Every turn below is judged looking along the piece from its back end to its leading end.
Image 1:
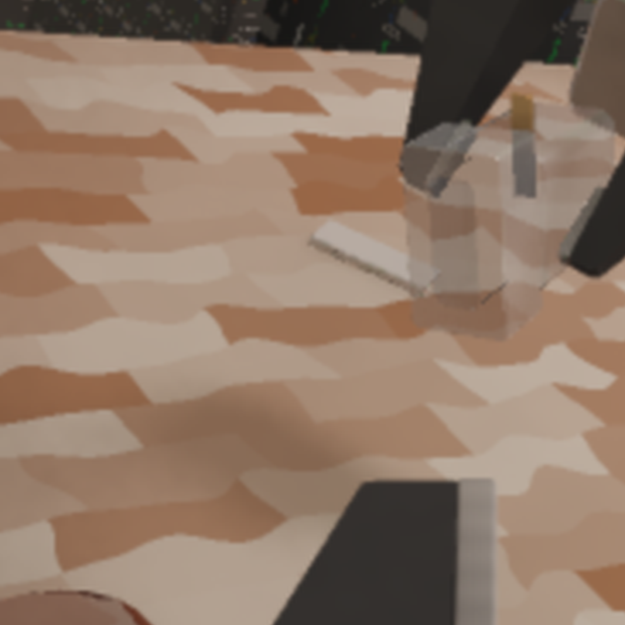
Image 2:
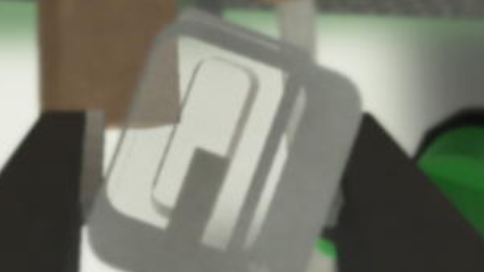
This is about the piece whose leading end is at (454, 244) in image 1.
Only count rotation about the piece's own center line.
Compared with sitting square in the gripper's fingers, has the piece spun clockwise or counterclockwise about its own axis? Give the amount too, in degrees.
Clockwise, 20.2°
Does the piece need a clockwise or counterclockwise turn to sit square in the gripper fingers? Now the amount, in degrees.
Counterclockwise, 20.2°
